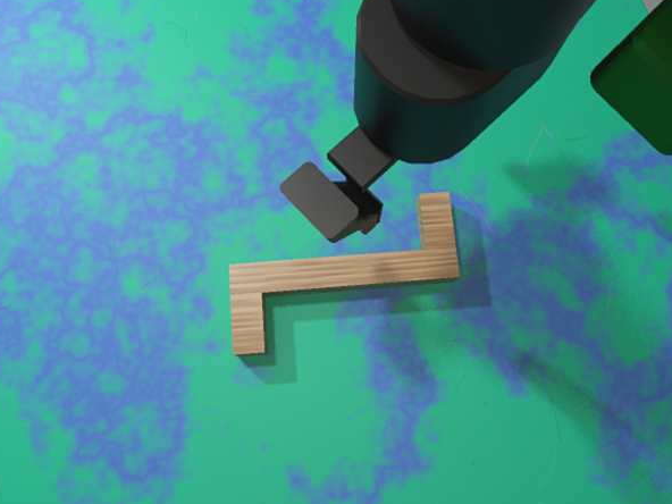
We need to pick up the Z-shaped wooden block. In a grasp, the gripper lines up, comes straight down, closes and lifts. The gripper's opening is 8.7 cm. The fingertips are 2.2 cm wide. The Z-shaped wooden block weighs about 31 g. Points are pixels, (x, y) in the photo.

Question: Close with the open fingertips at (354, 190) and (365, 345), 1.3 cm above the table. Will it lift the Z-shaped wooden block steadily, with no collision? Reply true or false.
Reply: true
